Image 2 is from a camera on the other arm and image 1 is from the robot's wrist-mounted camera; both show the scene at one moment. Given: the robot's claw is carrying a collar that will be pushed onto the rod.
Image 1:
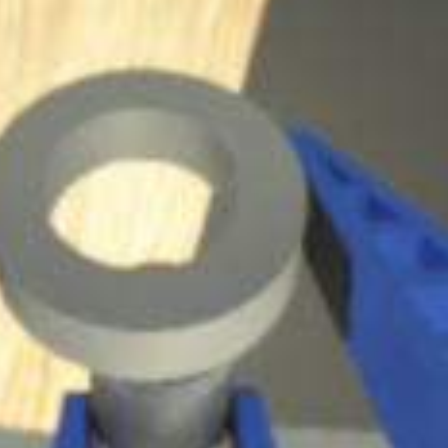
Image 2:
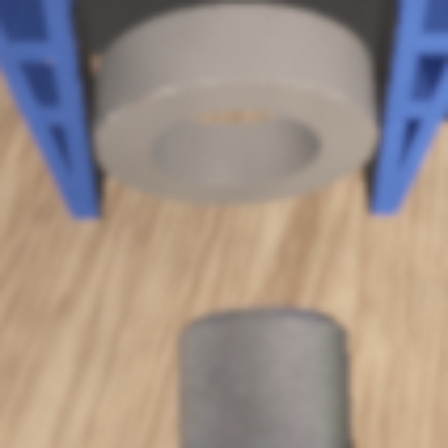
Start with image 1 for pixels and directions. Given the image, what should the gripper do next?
Tilt the collar's back end 3° towards the camera, pivoting on its leading end. Move the collar 3.4 mm right and 0.5 mm away from the camera. Then guide it straight on.
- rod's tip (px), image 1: [161, 322]
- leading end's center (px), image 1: [141, 233]
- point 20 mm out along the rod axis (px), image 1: [164, 258]
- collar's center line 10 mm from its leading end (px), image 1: [140, 190]
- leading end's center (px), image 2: [235, 152]
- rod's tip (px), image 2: [262, 323]
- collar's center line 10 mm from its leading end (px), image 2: [233, 94]
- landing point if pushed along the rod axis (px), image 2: [239, 323]
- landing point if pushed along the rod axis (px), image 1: [140, 324]
